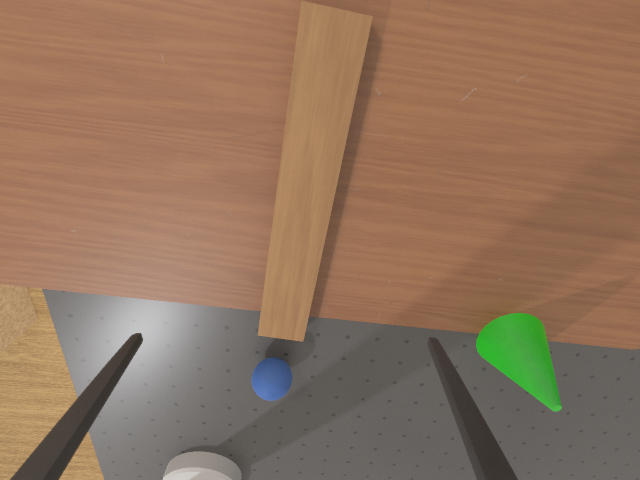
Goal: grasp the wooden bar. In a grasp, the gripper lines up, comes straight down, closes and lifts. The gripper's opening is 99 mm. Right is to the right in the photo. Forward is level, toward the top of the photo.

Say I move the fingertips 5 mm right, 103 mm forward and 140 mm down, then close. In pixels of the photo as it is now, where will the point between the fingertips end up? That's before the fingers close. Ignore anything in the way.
(307, 23)

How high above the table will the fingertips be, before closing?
12 mm

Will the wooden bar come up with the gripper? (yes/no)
yes
